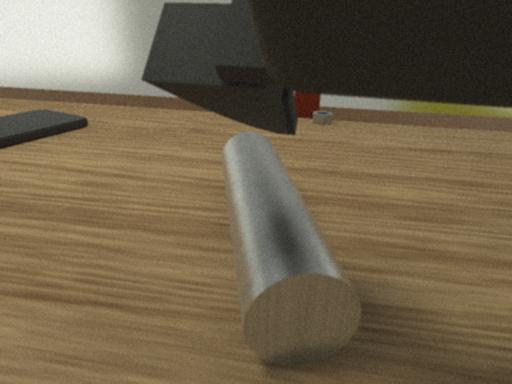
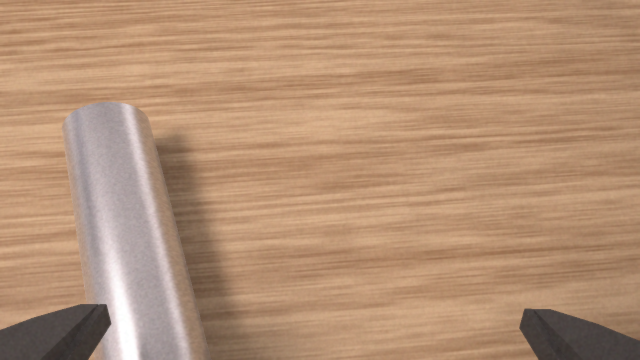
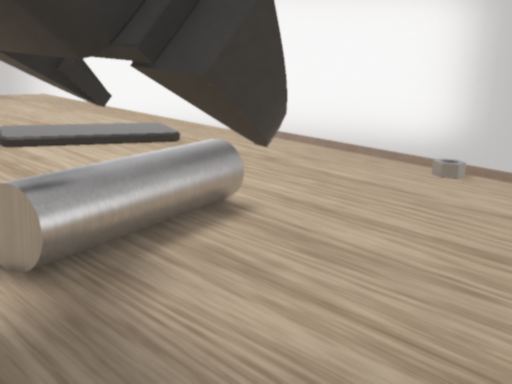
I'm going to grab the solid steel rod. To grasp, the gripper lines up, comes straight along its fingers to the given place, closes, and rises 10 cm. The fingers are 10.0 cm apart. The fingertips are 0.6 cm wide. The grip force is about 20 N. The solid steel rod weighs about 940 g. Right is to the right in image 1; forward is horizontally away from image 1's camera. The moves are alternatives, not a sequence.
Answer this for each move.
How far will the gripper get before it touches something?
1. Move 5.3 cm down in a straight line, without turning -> About 2.5 cm
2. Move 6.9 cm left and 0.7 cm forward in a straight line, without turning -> All the way
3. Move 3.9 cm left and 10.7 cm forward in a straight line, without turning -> All the way
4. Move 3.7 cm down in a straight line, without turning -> About 2.5 cm
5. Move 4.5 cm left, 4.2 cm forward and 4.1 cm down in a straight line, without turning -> All the way
